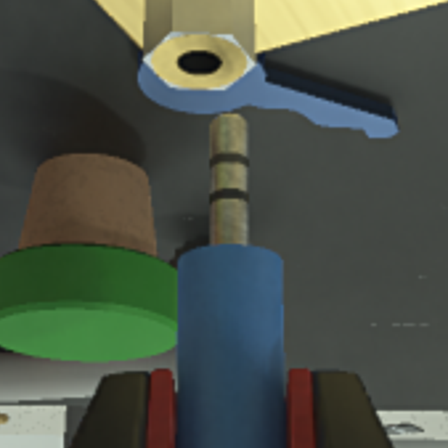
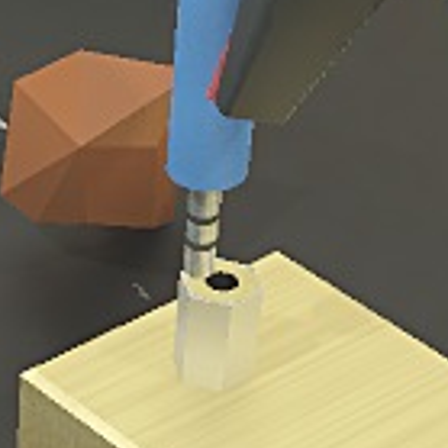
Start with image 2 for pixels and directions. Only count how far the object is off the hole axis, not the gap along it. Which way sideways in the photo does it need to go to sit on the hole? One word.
right
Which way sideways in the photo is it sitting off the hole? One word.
left
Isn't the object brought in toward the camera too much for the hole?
Yes
